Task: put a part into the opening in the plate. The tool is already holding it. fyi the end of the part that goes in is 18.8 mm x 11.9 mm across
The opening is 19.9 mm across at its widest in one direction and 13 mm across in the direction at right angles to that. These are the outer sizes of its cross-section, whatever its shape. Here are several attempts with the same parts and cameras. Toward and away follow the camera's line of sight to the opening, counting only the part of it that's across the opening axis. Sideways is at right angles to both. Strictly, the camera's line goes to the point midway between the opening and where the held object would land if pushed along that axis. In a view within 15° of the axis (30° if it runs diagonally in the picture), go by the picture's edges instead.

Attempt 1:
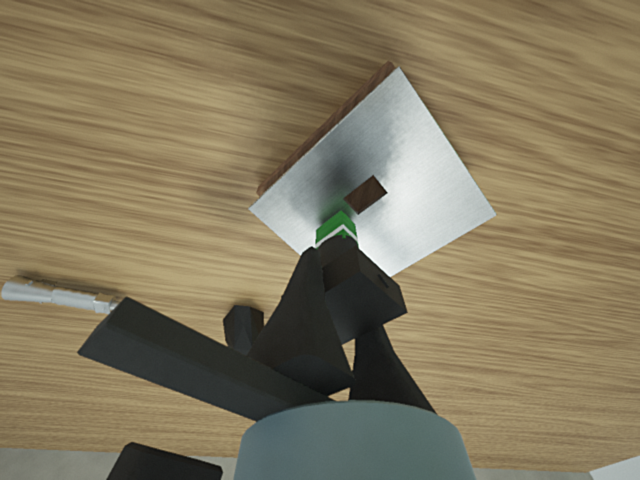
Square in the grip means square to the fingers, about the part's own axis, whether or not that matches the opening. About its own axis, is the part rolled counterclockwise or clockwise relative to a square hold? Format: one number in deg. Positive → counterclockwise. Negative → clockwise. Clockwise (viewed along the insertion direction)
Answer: 0
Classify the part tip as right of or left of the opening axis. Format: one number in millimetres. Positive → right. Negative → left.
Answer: -16.9
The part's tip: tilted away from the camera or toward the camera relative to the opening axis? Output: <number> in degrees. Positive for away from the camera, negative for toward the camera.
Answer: -5

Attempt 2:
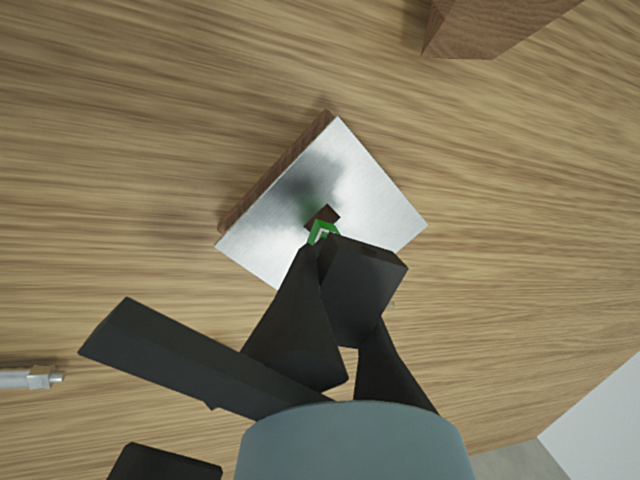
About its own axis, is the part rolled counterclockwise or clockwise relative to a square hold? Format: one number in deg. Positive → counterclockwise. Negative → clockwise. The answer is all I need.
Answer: 23
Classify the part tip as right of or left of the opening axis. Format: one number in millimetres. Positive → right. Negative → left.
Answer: -5.0
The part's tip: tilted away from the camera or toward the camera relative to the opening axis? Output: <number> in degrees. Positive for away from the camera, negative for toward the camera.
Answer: 1
